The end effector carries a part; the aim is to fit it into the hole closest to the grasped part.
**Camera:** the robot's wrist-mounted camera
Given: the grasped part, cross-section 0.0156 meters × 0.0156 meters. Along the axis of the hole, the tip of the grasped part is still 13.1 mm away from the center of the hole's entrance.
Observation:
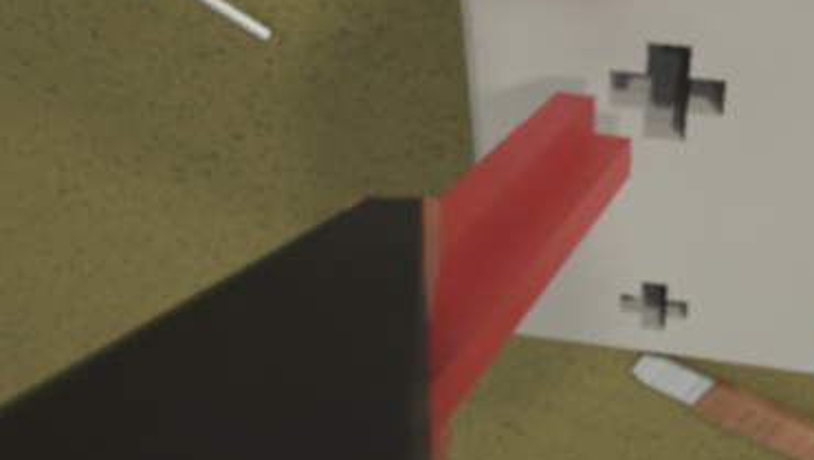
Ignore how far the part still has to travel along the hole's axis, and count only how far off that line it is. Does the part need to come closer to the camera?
Yes.
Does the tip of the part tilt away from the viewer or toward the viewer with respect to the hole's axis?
Away
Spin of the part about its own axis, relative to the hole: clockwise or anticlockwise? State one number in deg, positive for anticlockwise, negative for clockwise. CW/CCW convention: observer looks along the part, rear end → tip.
+2.9
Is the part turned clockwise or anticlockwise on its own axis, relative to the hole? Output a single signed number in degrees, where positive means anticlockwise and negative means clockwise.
+2.9
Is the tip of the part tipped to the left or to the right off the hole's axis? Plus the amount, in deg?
Right, 11.8°
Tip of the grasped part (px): [577, 146]
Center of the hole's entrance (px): [666, 93]
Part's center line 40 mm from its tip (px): [450, 285]
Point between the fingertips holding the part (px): [403, 324]
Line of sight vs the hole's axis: 35.6°
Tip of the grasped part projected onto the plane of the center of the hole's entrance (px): [593, 90]
